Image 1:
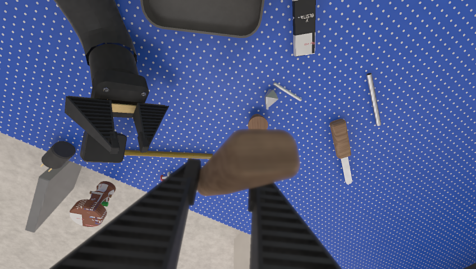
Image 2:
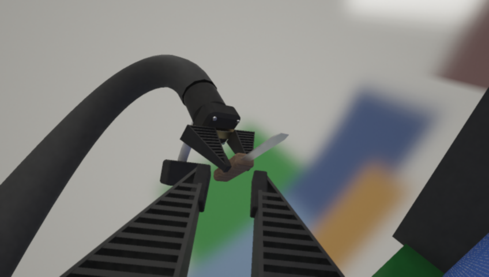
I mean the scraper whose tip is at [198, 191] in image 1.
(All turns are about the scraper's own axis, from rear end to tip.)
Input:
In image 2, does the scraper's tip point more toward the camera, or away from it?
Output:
toward
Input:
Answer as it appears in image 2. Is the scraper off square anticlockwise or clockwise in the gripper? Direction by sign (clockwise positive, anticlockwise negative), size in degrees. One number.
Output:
+12
